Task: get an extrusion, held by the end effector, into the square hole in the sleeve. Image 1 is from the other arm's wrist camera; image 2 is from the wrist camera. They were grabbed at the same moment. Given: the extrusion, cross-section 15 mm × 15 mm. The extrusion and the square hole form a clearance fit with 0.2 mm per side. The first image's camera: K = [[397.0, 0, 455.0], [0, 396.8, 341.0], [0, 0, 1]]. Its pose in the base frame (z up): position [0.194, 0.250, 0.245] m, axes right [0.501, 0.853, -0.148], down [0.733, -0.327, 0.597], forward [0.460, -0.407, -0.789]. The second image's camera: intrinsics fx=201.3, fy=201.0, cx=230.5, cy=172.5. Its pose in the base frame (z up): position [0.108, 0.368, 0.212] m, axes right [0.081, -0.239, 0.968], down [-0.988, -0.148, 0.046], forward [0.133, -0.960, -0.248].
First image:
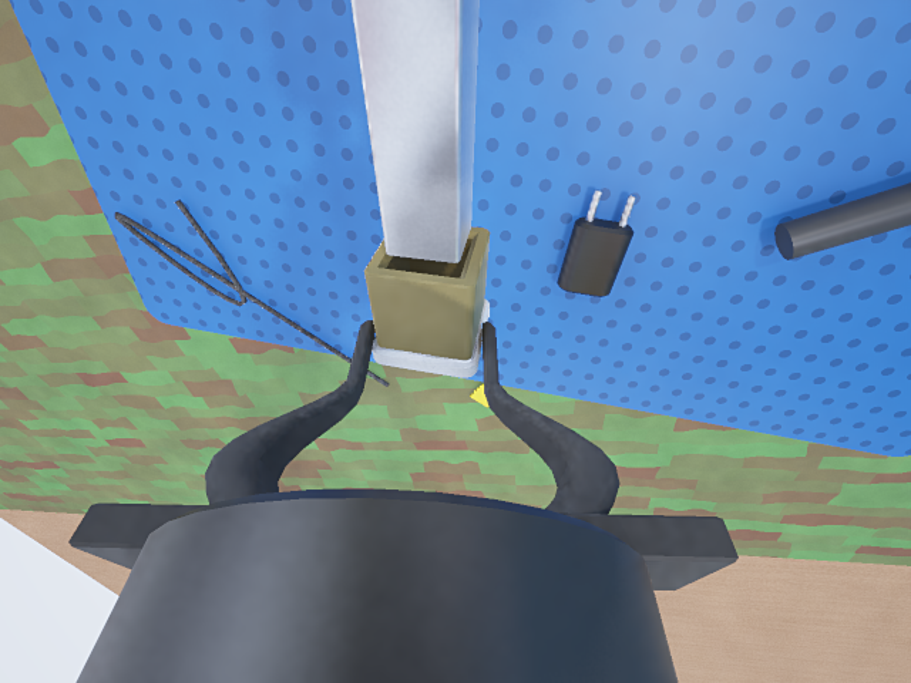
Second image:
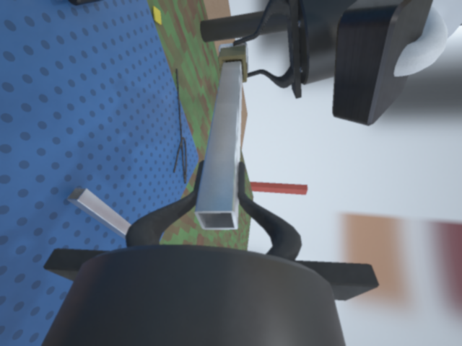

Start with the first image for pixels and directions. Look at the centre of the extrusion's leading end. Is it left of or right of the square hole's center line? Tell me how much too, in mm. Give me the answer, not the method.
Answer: 0 mm
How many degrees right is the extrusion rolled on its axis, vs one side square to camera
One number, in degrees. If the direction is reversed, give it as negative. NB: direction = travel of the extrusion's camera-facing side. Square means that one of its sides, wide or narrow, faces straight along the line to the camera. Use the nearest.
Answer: -15
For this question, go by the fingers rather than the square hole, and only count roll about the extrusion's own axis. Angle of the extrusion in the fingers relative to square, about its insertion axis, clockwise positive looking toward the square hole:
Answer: -6°
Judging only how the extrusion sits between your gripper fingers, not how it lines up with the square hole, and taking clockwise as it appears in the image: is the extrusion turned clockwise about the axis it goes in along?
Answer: No
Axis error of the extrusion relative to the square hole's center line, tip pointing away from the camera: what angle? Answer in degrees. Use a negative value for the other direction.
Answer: 0
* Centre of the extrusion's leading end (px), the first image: [430, 238]
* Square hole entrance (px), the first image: [431, 248]
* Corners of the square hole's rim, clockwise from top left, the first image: [406, 226], [473, 234], [459, 274], [384, 265]
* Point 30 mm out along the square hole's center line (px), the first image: [424, 84]
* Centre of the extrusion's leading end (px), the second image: [232, 71]
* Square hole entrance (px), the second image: [233, 70]
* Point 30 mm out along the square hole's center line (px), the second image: [231, 87]
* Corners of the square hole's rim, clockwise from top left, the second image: [222, 61], [241, 59], [242, 78], [225, 80]
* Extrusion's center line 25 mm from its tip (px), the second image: [231, 85]
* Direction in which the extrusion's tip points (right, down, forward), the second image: [0.05, -0.76, 0.65]
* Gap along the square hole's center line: 2 mm
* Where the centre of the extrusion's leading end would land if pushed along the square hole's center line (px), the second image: [232, 70]
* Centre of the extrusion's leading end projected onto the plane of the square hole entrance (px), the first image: [430, 248]
